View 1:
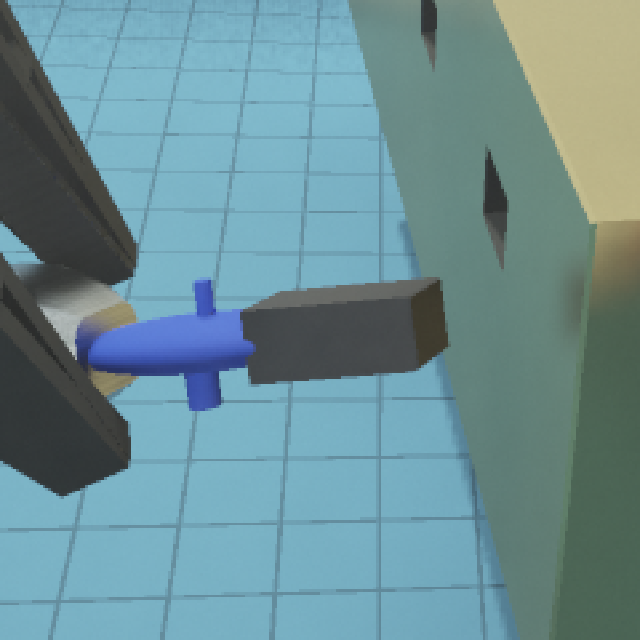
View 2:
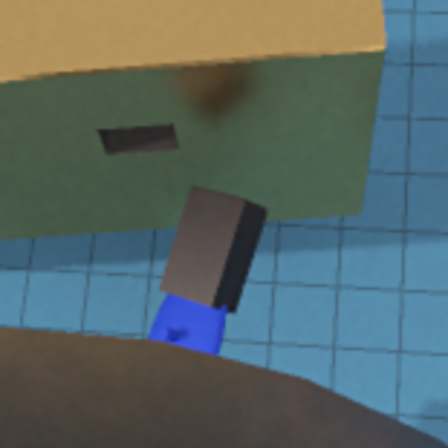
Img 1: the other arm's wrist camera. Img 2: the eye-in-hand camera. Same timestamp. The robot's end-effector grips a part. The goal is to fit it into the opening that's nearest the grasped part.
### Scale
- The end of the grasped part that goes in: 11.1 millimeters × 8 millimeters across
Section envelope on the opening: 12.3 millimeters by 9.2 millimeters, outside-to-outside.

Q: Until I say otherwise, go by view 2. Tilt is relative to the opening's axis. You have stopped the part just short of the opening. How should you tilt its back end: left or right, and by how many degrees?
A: Right, 20°

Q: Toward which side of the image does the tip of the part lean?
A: Right

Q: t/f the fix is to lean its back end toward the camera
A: true

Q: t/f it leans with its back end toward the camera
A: false

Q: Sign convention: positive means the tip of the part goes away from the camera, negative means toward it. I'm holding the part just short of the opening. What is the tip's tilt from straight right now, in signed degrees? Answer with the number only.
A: -19

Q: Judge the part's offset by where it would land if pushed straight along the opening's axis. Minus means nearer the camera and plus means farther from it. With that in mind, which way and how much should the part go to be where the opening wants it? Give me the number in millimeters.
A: -3.5 mm

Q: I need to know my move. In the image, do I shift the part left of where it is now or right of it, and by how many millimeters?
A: Left of it, 14.9 mm
